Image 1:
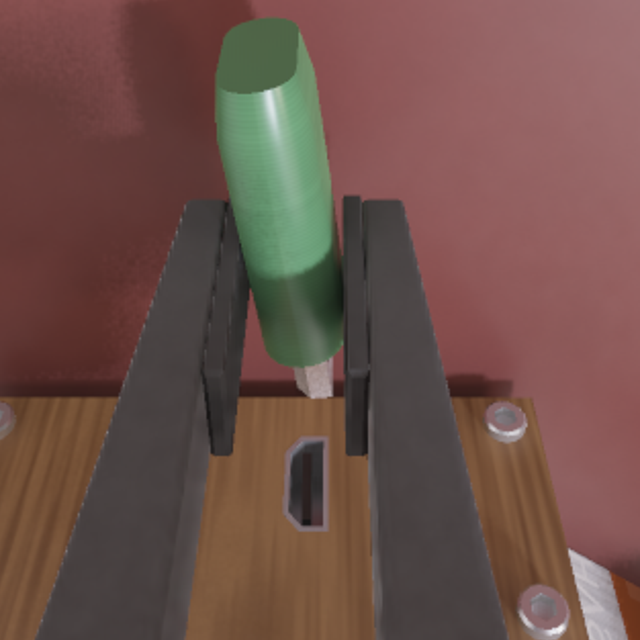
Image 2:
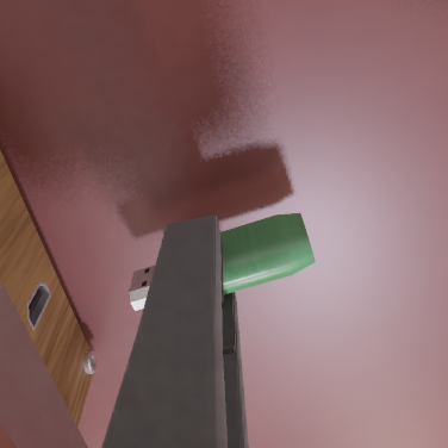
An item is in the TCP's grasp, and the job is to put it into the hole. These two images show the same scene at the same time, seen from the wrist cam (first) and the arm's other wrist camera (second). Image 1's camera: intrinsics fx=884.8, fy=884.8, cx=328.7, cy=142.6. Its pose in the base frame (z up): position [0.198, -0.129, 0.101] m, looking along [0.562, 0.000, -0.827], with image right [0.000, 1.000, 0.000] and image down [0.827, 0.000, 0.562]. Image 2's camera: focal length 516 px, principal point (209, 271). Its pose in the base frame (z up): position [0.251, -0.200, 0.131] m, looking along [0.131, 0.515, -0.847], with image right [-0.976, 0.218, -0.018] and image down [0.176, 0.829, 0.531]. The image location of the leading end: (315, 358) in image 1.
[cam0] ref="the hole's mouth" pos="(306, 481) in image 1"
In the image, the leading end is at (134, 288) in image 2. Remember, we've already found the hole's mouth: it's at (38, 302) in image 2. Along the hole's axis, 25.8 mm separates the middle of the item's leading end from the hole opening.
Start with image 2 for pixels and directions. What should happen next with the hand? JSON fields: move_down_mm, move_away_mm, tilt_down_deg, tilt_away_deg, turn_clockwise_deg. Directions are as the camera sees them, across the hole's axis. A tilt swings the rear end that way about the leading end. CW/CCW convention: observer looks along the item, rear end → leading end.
{"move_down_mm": -0.9, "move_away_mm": -1.6, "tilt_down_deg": 6, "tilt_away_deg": 3, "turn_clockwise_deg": 0}
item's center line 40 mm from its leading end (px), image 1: (268, 104)
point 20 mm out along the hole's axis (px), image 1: (304, 392)
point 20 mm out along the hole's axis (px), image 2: (110, 289)
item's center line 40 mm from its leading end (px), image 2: (282, 244)
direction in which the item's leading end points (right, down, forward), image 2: [-0.94, 0.28, 0.18]
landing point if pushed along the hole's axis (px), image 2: (41, 305)
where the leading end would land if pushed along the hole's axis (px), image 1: (316, 476)

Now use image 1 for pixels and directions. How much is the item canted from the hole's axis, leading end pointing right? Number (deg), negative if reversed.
+7

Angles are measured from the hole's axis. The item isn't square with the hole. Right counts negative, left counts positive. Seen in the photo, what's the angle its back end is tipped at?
7°
